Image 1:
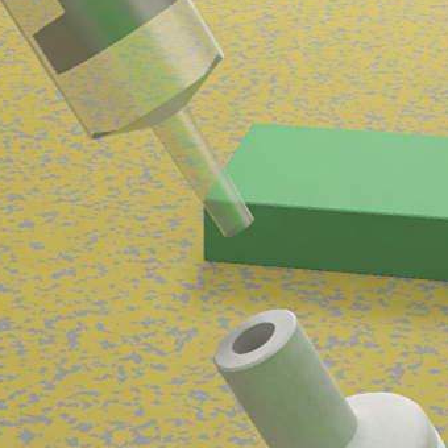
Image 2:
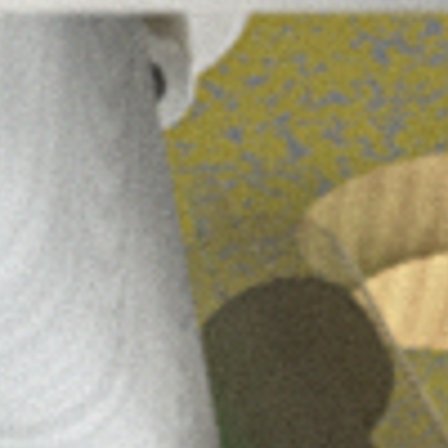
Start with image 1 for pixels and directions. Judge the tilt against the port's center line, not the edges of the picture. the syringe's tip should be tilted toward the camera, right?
no

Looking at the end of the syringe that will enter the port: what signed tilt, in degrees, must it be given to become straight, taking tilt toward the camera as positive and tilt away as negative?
-11°

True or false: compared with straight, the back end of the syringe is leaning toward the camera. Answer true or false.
false

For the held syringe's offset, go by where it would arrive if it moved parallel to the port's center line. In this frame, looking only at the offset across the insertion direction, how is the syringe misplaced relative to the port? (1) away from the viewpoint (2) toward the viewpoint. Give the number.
1

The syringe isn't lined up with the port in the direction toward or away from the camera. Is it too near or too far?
Too far

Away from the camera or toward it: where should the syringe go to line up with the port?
Toward it

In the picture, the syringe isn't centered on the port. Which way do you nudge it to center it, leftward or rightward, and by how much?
Leftward, 6.4 mm
